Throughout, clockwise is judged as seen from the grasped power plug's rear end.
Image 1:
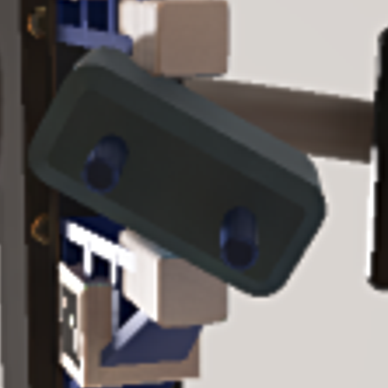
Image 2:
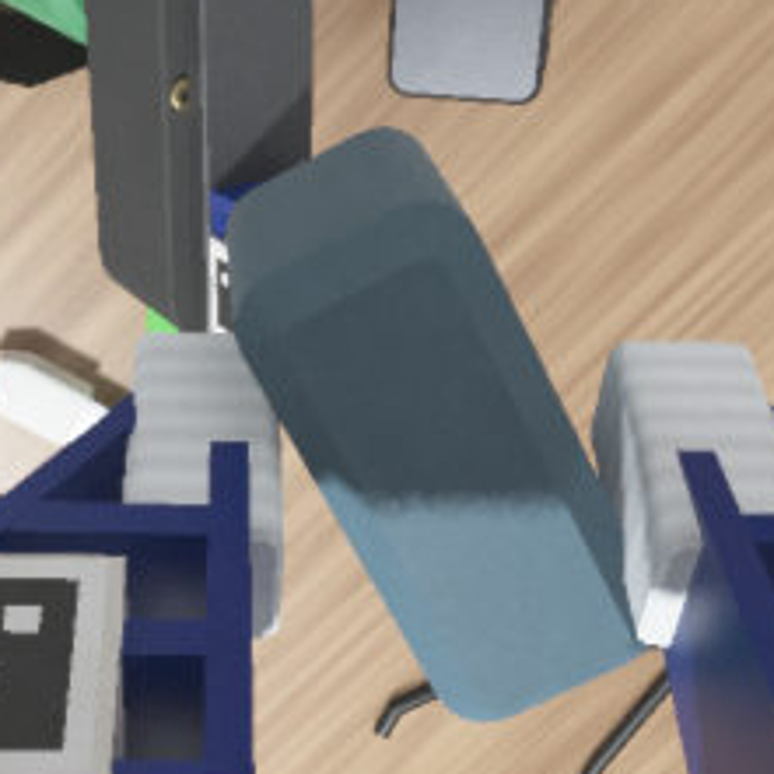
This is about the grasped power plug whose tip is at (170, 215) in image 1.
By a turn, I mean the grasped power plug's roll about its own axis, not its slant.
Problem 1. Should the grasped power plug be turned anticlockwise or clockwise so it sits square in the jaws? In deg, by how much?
29.6° clockwise
